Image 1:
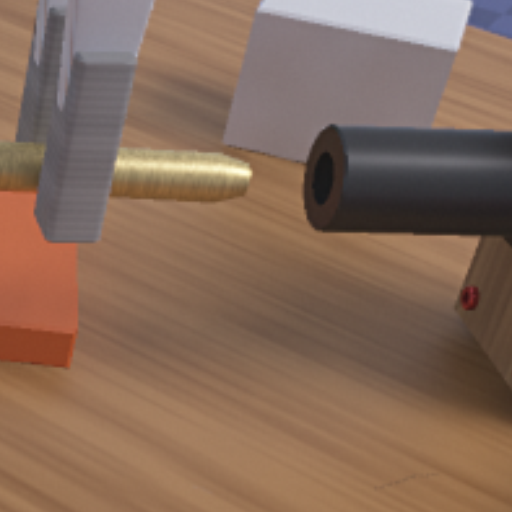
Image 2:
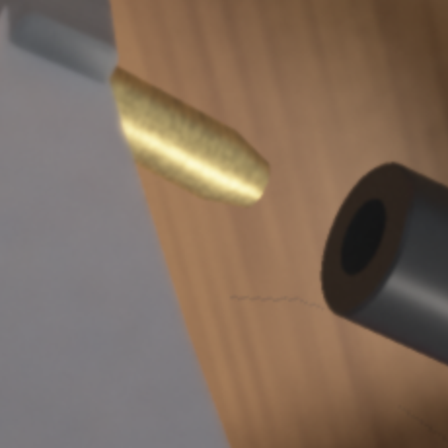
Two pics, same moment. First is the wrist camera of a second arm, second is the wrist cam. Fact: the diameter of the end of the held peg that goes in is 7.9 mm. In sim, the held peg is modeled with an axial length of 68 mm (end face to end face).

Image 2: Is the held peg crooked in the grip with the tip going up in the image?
No

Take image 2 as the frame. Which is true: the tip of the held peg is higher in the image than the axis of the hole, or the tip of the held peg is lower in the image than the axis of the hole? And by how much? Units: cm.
0.02 cm higher

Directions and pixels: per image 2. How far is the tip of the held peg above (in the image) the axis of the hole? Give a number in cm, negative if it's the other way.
0.02

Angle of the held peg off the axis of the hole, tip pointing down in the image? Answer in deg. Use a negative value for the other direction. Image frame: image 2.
3

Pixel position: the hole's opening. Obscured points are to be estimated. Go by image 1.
(323, 178)

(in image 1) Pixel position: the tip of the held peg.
(245, 179)

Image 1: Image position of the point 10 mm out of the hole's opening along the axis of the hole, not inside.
(262, 176)

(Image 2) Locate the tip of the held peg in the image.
(255, 184)

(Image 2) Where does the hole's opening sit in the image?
(362, 236)

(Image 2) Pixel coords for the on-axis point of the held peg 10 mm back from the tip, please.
(173, 140)

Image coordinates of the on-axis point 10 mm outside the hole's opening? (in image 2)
(279, 197)

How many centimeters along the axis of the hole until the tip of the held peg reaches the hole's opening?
1.27 cm

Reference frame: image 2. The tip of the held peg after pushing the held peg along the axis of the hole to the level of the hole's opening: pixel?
(361, 233)

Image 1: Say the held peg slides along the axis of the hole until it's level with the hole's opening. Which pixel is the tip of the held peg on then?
(322, 182)

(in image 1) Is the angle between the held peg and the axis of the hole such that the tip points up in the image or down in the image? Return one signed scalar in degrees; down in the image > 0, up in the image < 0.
1
